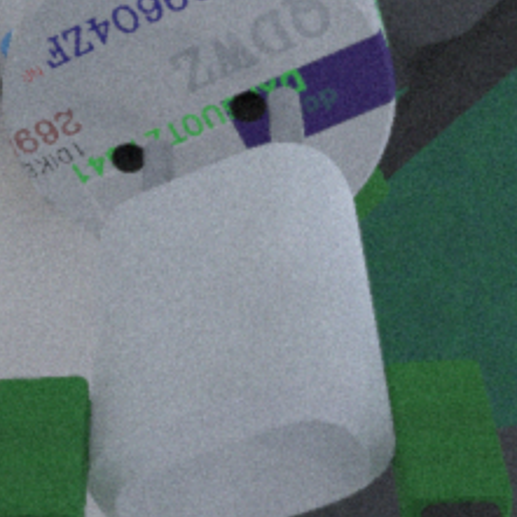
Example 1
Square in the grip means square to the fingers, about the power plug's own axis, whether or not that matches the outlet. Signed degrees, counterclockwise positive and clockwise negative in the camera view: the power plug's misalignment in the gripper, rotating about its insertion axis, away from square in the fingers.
24°
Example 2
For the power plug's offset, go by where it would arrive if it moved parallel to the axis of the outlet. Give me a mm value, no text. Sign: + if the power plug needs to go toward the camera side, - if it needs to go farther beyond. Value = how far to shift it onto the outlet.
-4
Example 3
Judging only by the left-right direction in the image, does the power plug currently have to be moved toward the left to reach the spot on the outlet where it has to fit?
Yes
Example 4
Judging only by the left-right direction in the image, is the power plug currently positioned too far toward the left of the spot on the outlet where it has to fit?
No
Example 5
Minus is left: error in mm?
5 mm
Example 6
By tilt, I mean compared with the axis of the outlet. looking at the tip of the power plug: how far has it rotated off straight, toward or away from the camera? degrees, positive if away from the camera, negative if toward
-4°
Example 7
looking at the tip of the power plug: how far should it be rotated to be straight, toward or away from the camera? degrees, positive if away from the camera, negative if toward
+4°
